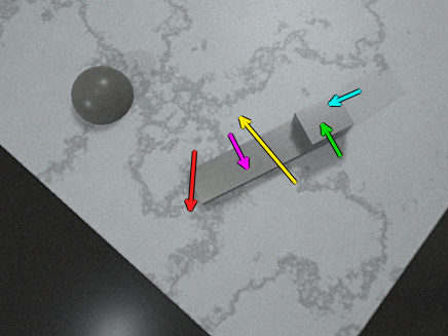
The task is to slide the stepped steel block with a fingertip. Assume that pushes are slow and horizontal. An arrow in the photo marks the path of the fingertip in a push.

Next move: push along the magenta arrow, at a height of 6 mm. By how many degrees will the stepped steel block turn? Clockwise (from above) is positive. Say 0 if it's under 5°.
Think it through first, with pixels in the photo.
The push goes from (230, 134) to (246, 167).
In the photo, it goes mostly down.
The center of mass is at (287, 141).
The push's line passes left of the center of mass.
Pushing down, left of the center of mass, turns it counterclockwise.
Answer: -21
